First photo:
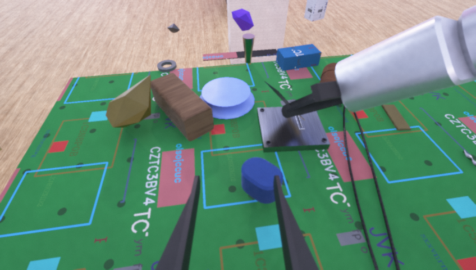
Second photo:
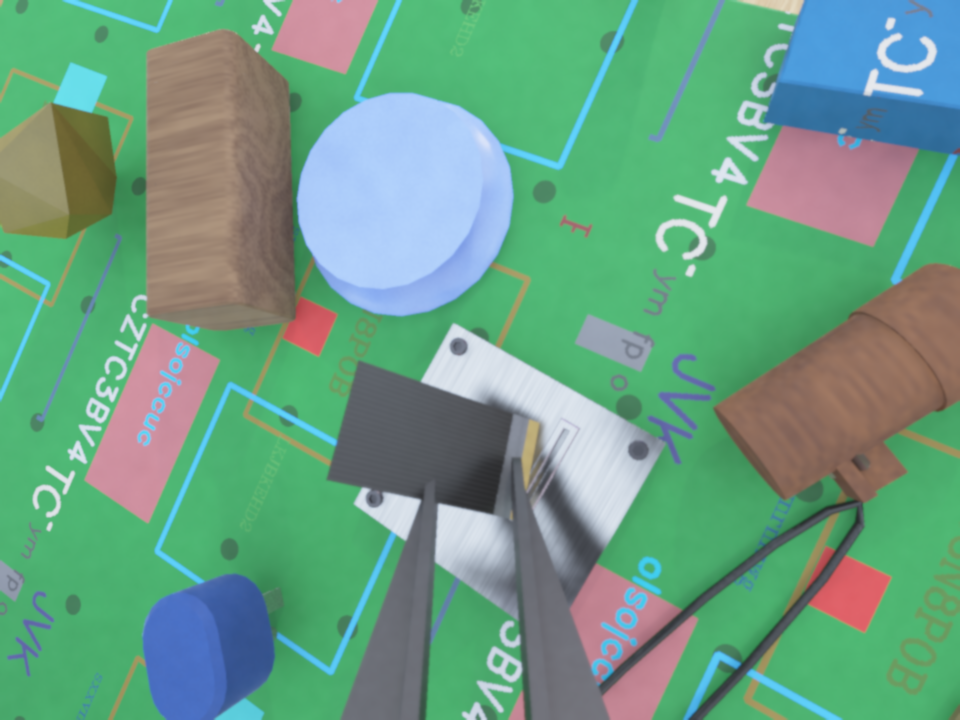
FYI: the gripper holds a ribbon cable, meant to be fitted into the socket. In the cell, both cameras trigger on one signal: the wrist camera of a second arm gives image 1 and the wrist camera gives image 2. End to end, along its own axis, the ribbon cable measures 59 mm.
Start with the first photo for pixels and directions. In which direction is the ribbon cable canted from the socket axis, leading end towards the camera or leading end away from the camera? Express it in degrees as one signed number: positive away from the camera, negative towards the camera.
+21
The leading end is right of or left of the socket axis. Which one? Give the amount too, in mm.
2 mm left
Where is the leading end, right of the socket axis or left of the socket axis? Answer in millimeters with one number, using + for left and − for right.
+2
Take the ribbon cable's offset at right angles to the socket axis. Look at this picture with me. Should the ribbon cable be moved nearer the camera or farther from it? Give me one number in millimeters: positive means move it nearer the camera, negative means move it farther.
-1 mm
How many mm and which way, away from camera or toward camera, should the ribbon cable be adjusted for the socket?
1 mm away from the camera.
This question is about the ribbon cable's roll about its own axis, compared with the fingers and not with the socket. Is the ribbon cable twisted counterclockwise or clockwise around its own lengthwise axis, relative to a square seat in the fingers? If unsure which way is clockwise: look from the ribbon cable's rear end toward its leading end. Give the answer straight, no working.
Clockwise
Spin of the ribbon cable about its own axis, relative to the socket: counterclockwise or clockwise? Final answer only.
Counterclockwise
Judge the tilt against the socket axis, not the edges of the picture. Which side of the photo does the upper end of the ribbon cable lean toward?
The left.
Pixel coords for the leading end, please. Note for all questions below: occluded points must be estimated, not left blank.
(297, 114)
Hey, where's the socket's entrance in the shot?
(298, 118)
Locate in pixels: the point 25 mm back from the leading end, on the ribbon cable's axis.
(287, 103)
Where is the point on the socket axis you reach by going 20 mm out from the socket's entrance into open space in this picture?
(301, 105)
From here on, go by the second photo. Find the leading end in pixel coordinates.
(529, 471)
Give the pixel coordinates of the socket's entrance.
(541, 473)
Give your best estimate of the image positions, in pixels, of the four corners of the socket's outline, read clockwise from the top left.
(563, 428), (568, 431), (519, 517), (515, 514)
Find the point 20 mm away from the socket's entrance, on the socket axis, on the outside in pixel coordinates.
(528, 479)
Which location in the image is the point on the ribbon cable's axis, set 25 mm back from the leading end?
(460, 451)
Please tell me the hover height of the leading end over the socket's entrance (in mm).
7
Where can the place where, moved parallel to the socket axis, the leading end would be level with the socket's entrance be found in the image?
(534, 469)
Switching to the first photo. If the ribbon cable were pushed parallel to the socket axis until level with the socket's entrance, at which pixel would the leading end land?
(296, 119)
